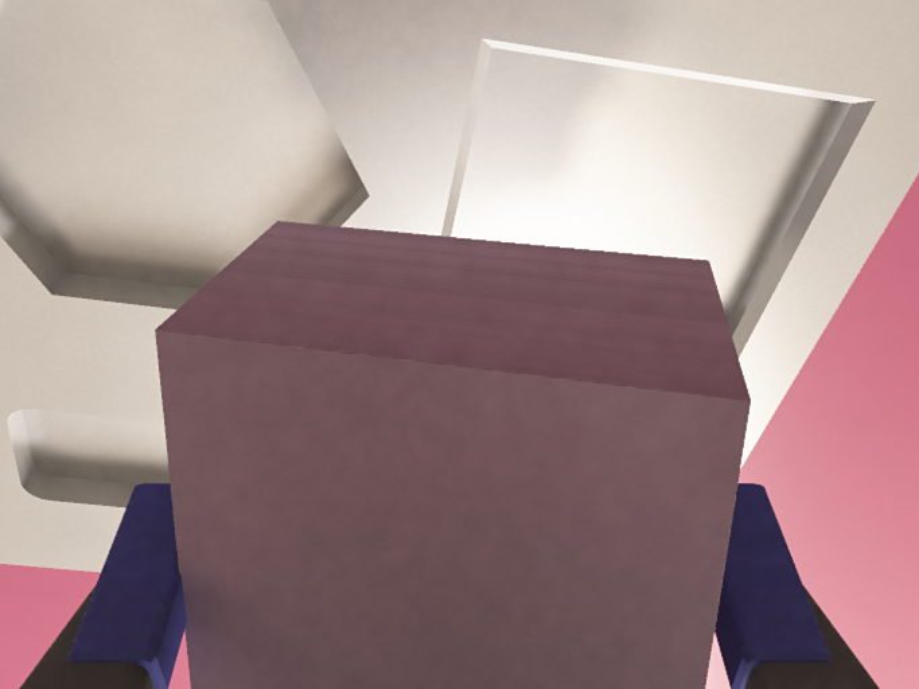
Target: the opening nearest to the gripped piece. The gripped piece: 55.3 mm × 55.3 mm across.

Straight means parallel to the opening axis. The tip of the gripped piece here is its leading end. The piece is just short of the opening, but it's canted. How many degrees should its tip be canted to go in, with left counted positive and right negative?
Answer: +7°

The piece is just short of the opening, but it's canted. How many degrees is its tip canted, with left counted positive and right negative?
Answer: -7°

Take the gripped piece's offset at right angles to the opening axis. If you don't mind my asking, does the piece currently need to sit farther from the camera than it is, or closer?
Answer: closer

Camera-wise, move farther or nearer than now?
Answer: Nearer
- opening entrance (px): (624,230)
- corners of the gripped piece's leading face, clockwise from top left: (277,220), (709,260), (661,618), (293,556)

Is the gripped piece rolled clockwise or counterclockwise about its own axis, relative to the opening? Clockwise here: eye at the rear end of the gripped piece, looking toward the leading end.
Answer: counterclockwise

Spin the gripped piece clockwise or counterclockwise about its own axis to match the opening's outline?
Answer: clockwise
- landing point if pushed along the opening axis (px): (470,265)
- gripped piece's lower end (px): (476,426)

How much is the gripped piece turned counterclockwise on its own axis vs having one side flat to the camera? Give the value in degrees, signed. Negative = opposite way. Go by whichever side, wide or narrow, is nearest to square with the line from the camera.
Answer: 11
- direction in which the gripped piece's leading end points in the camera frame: [0.19, -0.30, 0.94]

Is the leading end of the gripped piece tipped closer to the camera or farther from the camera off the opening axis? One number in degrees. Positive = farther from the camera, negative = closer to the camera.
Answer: 19
